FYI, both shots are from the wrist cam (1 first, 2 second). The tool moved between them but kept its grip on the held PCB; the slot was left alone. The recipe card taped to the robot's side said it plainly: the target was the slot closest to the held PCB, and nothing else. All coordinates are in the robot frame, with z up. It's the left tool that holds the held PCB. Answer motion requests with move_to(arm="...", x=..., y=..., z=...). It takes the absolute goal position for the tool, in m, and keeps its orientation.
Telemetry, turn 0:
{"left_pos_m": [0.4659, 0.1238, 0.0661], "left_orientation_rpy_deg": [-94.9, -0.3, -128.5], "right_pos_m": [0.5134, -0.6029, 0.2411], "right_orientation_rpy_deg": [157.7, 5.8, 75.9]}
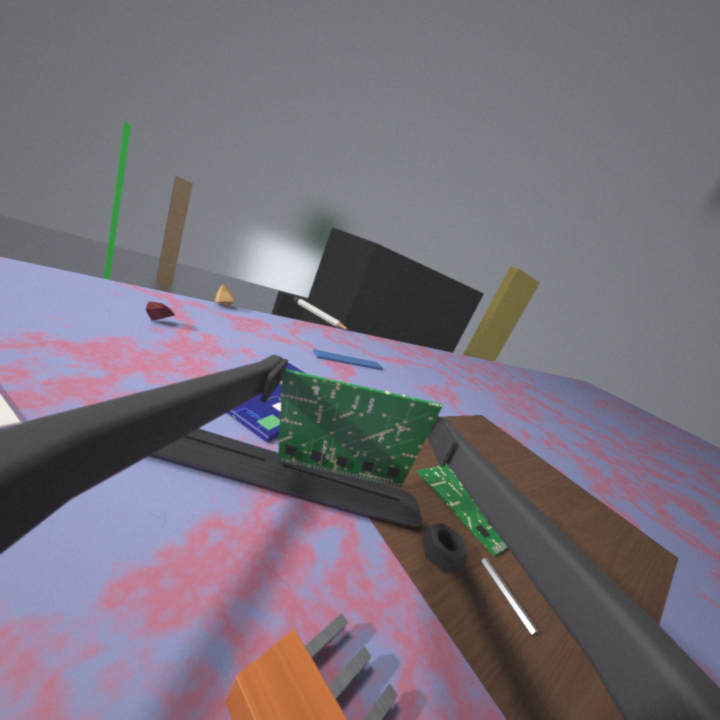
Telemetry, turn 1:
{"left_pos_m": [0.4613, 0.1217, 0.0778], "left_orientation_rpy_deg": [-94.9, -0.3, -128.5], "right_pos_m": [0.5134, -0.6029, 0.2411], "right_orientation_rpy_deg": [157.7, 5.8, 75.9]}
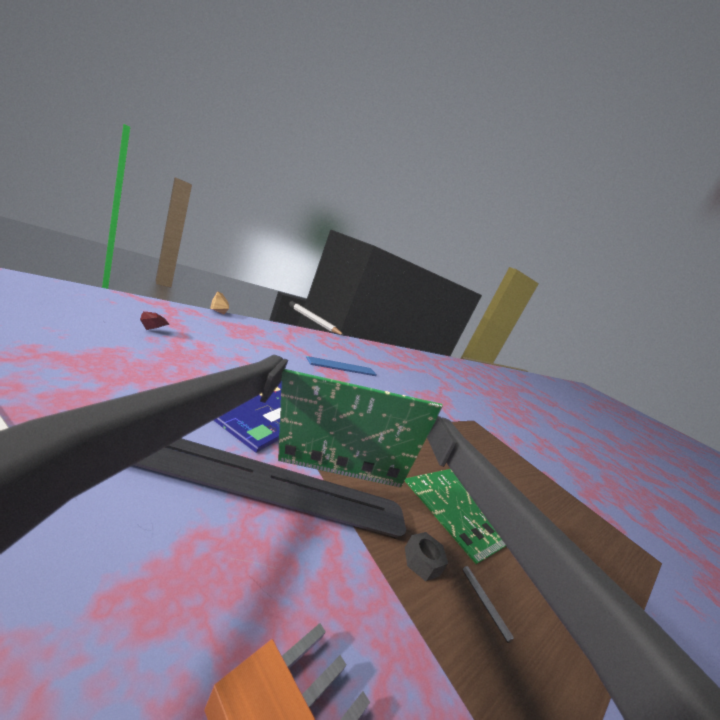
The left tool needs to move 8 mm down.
move_to(arm="left", x=0.4613, y=0.1217, z=0.0698)
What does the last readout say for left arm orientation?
[-94.9, -0.3, -128.5]
